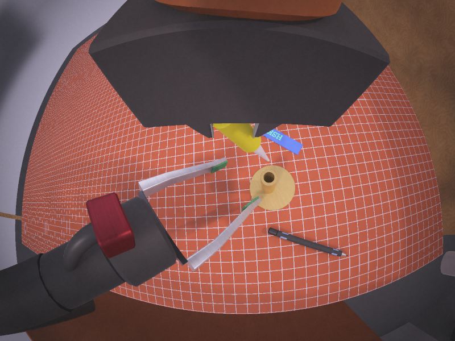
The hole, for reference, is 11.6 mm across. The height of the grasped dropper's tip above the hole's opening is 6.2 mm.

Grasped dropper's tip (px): (268, 160)
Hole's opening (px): (269, 177)
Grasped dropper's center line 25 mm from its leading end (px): (260, 152)
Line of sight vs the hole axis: 13°
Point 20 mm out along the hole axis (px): (269, 172)
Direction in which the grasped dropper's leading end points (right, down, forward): [0.48, 0.24, 0.84]
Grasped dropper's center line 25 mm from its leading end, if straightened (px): (268, 151)
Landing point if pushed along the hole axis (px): (268, 162)
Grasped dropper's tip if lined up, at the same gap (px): (269, 176)
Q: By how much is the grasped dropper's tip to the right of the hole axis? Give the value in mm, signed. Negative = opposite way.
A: -1.5
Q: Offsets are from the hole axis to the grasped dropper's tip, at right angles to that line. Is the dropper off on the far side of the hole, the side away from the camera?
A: Yes
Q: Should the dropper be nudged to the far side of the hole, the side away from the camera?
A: No
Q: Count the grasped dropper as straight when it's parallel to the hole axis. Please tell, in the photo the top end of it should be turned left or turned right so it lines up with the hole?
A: right
